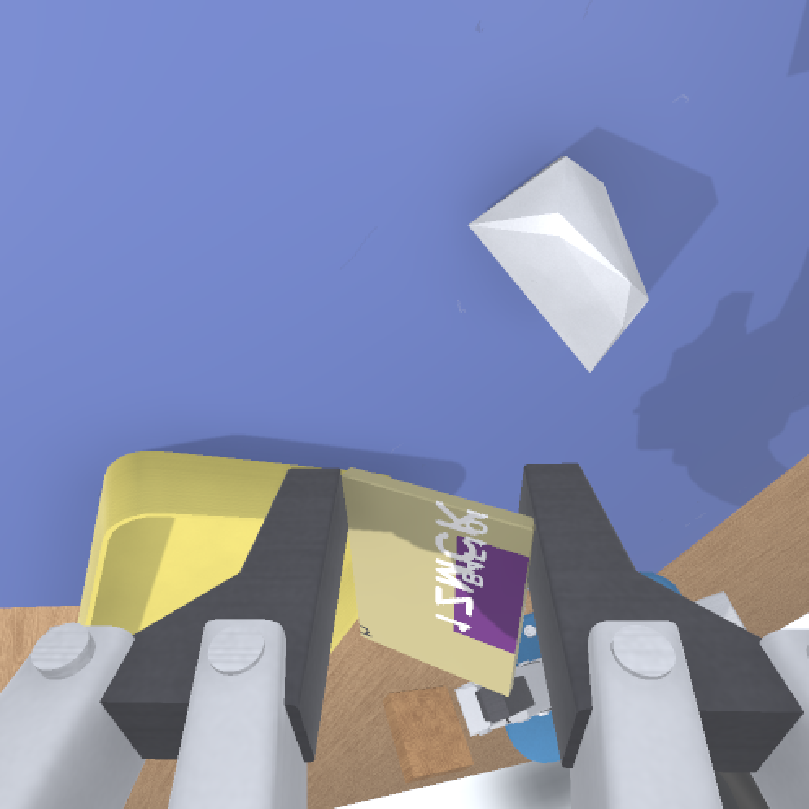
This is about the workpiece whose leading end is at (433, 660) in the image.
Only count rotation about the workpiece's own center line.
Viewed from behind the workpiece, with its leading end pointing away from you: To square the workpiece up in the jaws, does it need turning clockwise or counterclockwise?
Counterclockwise
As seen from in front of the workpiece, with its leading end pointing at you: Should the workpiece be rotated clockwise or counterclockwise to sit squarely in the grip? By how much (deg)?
Clockwise, 25°
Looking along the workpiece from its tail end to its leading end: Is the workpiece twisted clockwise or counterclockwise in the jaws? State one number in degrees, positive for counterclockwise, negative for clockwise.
-25
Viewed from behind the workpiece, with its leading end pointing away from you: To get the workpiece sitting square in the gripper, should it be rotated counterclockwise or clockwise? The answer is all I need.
Counterclockwise
